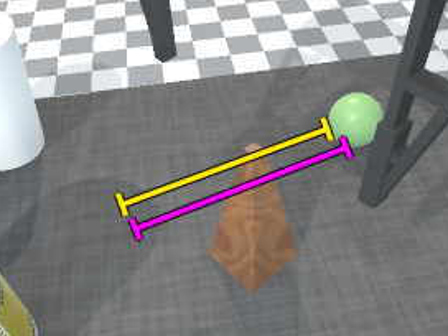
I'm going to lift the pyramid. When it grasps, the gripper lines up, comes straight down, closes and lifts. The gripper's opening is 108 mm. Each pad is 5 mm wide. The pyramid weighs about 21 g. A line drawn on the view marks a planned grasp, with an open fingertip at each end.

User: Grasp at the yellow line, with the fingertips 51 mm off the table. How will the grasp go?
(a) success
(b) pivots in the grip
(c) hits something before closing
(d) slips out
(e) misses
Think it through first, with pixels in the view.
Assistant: Open fingertips: [121, 204] and [326, 129]
Way in: clear.
Between the pads: nothing. They close 7 mm to the side of it.
Answer: e
